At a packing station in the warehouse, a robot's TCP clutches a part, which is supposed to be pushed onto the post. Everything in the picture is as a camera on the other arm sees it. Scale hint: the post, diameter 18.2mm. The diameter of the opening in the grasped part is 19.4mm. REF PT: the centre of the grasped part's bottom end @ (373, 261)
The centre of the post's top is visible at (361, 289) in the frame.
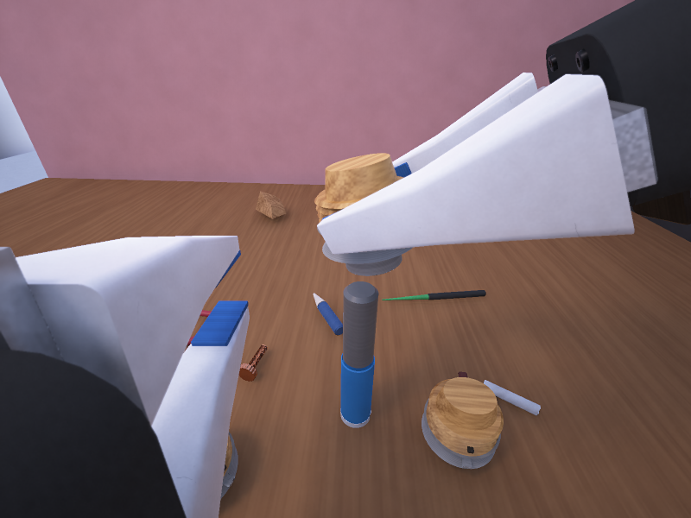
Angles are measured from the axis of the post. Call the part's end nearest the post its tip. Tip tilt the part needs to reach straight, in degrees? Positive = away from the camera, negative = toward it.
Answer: +3.5°
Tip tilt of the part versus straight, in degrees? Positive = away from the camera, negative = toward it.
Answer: -3.5°
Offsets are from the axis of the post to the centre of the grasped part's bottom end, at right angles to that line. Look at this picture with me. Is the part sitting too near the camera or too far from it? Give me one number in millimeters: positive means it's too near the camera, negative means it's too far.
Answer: +5.5 mm
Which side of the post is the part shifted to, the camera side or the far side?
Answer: The camera side, 5.5 mm.
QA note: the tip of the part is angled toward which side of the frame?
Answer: Right
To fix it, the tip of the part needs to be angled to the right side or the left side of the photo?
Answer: It needs to be angled to the left side.
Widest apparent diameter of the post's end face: 28 px
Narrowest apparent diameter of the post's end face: 16 px
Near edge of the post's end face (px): (360, 297)
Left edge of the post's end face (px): (347, 288)
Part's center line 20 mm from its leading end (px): (367, 221)
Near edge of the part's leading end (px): (373, 276)
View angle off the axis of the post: 53.7°
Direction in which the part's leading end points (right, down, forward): [0.18, 0.88, 0.44]
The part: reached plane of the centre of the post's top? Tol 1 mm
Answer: No
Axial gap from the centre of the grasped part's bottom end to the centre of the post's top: 20.1 mm
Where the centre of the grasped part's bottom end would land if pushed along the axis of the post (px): (371, 296)
